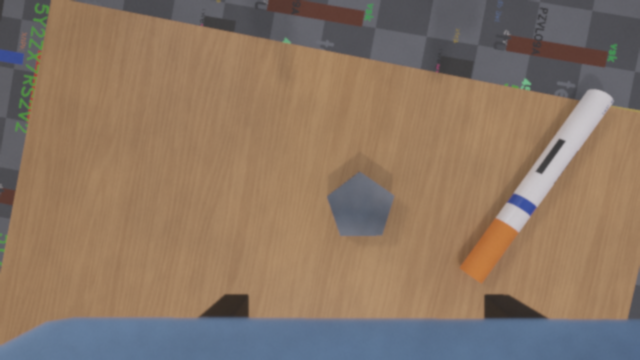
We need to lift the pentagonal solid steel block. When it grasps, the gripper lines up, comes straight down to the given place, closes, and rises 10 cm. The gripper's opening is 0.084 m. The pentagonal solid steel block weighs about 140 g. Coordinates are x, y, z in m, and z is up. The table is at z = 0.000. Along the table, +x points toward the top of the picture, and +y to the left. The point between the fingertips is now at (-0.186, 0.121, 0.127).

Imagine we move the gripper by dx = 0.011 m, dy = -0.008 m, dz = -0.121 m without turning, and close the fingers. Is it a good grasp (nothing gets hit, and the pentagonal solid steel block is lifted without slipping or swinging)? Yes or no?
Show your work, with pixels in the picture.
Open fingertips: (299, 234) and (427, 233)
Their height above the table: 0.006 m
Way in: clear.
The fingers overlap it by 0.009 m from their tips.
Width at the pads: 0.030 m
Once gripped, the pads press on it about 20° from head-on.
Weight: about 140 g
Center of mass: (359, 206), 0.016 m horizontally from the middle of where it's gripped
The pads can hold that.
Answer: Yes

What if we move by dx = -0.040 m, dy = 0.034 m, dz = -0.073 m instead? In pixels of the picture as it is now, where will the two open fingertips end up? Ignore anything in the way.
(215, 339) and (369, 340)

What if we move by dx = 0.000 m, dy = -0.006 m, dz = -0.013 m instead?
(272, 302) and (488, 303)

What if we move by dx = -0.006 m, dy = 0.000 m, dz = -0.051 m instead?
(271, 290) and (444, 290)

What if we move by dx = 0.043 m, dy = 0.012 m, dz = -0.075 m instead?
(255, 188) and (410, 186)

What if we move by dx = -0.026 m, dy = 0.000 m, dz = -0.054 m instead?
(272, 328) and (442, 328)

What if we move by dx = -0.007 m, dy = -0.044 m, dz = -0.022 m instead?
(366, 313) and (574, 314)

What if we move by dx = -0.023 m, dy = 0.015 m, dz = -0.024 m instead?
(226, 348) and (426, 350)
